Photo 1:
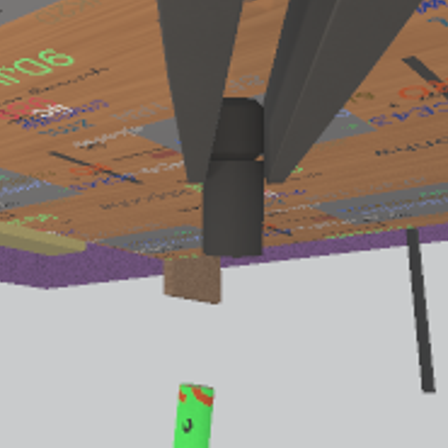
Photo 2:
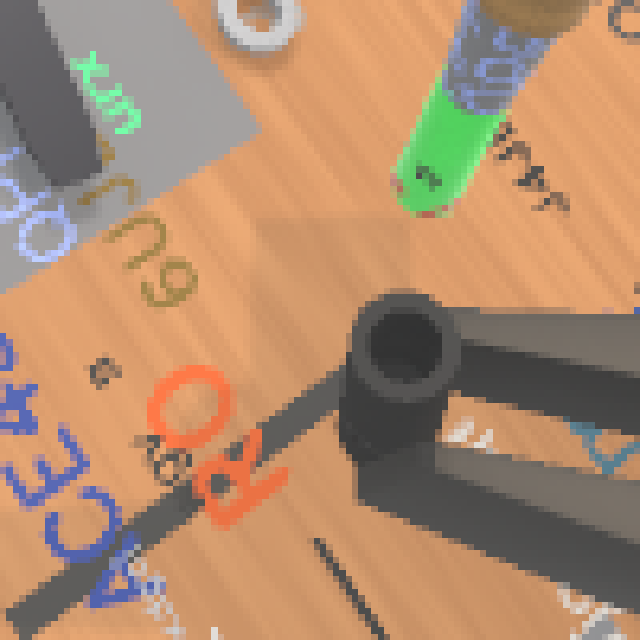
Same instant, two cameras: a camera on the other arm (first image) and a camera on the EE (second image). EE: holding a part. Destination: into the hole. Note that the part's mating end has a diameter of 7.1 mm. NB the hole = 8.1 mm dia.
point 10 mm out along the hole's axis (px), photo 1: (232, 303)
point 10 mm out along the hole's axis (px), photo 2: (411, 314)
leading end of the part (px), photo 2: (425, 187)
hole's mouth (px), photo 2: (405, 345)
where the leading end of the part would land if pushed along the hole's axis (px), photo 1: (197, 253)
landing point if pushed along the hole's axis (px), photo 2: (406, 281)
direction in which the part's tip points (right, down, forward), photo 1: [0.12, -0.98, 0.16]
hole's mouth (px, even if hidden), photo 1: (232, 253)
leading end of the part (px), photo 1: (197, 386)
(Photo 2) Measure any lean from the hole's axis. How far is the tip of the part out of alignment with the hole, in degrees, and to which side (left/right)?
8 degrees, left
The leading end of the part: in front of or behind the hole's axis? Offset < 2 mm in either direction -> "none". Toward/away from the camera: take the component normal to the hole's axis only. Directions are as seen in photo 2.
behind
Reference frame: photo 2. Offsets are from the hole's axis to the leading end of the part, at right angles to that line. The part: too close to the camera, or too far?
Too far
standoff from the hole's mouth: 27 mm
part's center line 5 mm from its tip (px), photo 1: (194, 411)
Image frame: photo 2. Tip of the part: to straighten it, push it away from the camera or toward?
Away
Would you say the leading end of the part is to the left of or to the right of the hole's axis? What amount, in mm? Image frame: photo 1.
left, 7 mm
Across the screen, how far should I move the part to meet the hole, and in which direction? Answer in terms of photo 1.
7 mm to the right
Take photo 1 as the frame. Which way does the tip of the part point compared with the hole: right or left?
Right
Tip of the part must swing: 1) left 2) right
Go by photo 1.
1
